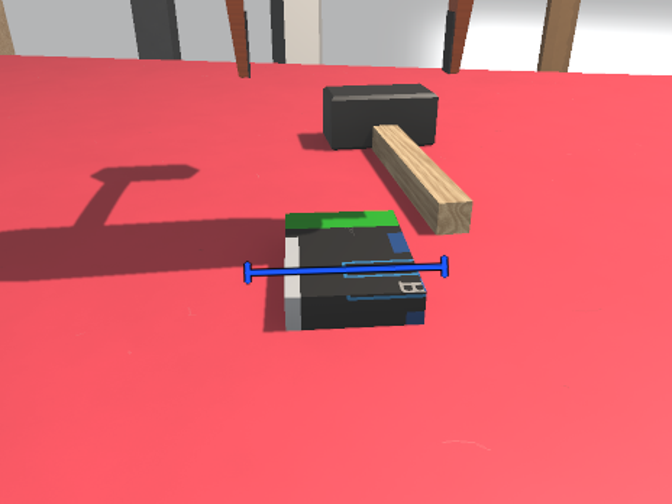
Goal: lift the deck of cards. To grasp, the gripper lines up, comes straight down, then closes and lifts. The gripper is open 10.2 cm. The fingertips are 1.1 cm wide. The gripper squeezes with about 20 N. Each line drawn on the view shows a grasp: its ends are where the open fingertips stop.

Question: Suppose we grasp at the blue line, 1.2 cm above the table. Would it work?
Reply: Yes
